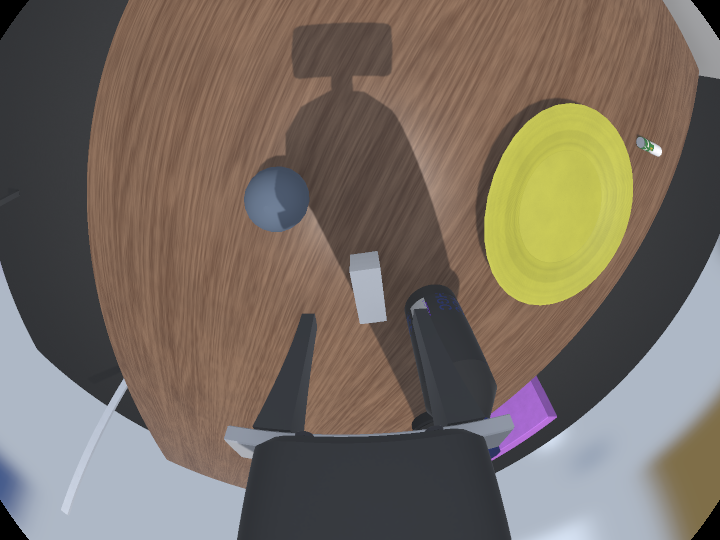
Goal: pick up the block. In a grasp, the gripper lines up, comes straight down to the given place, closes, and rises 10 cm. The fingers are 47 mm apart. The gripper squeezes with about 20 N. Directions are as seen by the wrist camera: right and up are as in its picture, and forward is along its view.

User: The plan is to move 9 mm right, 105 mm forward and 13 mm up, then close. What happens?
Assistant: It's held firmly, and lifts cleanly.
